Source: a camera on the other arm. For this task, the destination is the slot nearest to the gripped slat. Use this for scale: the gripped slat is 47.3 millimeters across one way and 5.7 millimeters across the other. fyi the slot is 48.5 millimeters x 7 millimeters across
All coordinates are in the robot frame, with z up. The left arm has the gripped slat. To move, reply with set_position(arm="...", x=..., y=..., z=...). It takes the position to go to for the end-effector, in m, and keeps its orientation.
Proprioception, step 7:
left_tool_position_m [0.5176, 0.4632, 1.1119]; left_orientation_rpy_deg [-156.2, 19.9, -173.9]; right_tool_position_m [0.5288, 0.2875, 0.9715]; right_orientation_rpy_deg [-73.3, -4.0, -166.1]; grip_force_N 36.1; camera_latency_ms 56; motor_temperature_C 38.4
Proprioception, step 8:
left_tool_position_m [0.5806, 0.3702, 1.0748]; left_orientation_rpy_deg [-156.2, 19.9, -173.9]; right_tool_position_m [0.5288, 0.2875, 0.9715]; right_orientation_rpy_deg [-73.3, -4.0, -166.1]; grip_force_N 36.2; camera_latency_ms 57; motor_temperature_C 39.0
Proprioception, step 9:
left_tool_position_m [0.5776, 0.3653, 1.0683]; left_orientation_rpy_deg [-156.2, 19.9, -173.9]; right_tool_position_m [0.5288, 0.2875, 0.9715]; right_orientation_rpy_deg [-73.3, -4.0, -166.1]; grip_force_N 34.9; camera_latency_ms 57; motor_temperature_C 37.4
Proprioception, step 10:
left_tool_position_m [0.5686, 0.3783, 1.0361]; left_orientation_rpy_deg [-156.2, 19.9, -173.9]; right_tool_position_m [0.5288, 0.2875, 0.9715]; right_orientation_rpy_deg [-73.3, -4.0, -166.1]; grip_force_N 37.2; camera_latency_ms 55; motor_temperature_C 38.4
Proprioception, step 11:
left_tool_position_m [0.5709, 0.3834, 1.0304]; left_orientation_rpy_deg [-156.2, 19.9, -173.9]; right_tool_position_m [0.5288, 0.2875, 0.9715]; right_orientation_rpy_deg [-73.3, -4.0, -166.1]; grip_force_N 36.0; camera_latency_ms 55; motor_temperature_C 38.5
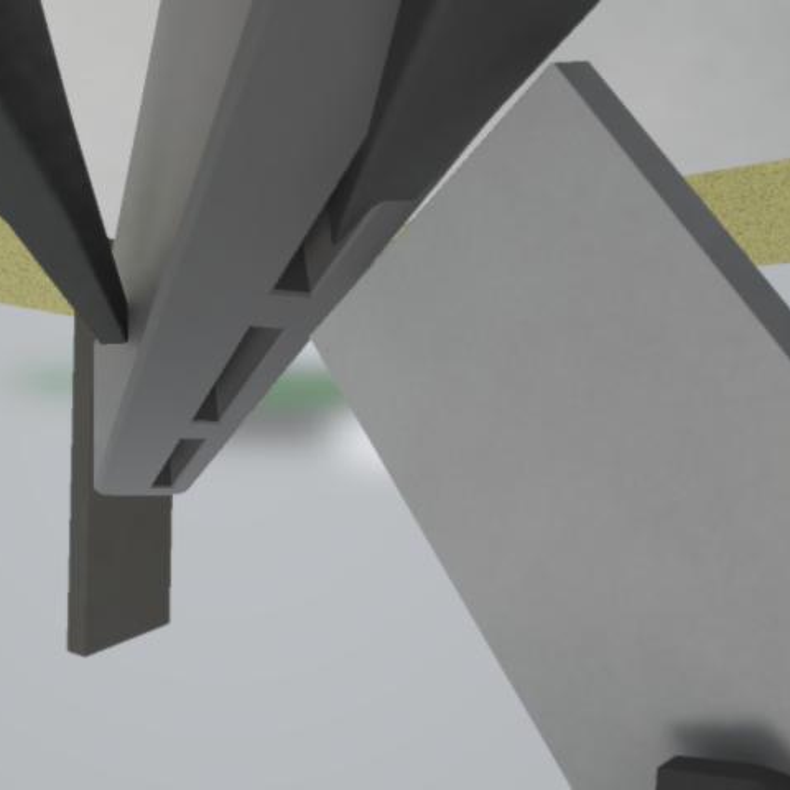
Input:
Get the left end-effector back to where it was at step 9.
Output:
set_position(arm="left", x=0.5776, y=0.3653, z=1.0683)
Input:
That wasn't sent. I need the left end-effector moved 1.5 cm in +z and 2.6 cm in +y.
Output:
set_position(arm="left", x=0.5709, y=0.4094, z=1.0454)
